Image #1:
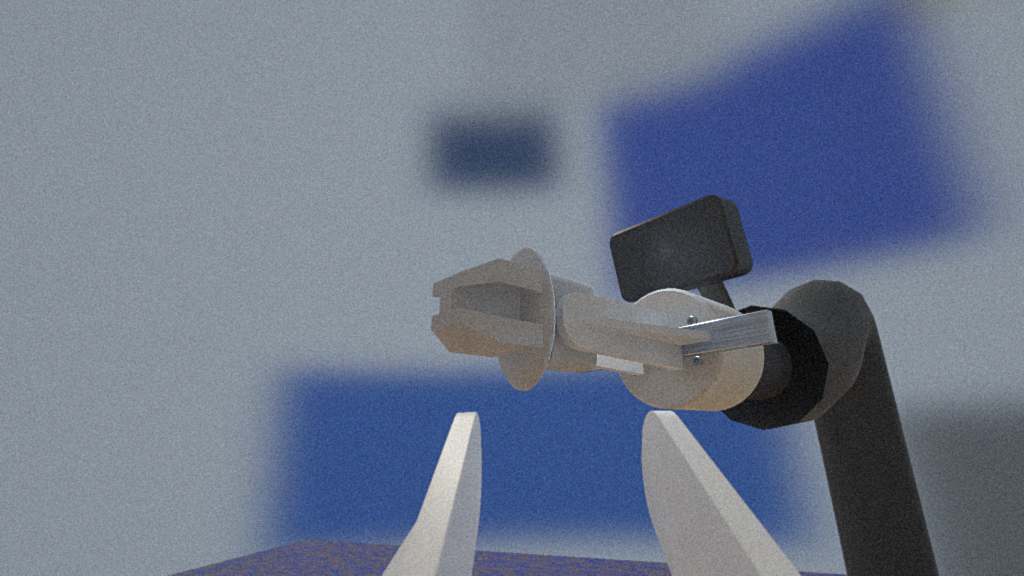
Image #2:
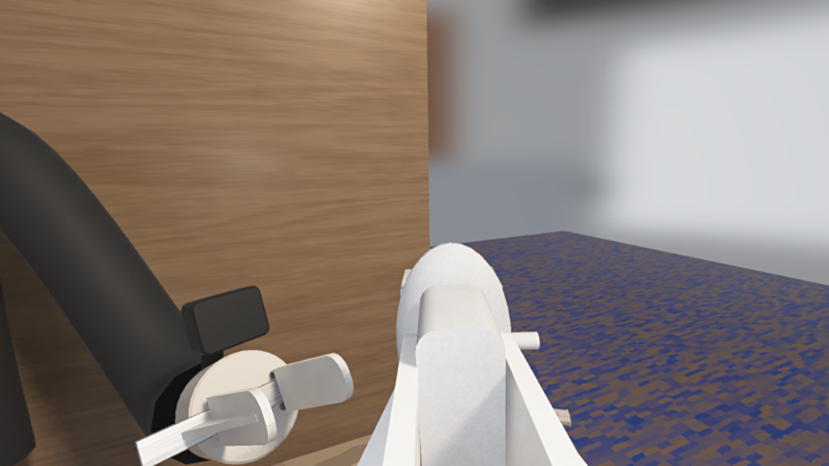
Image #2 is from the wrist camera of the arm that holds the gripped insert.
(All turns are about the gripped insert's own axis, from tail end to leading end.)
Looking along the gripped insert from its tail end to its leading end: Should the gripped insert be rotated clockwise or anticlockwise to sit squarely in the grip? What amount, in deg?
2° clockwise
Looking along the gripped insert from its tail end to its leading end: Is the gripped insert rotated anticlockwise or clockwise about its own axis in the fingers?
anticlockwise
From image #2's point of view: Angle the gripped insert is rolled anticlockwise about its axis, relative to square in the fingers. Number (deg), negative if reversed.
2
